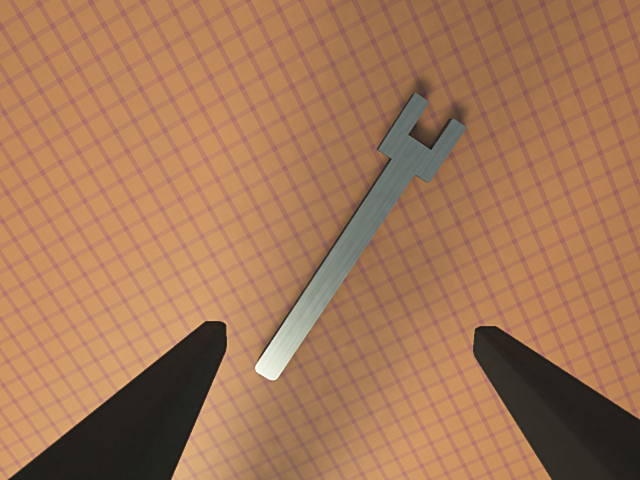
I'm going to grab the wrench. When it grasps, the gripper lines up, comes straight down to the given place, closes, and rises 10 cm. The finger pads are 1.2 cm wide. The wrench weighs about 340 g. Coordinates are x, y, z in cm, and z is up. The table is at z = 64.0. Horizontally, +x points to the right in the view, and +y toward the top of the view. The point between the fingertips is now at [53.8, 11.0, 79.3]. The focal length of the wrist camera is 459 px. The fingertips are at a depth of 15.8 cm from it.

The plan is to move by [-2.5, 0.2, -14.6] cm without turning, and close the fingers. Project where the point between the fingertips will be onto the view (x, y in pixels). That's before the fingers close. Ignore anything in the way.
[299, 241]

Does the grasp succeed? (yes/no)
no
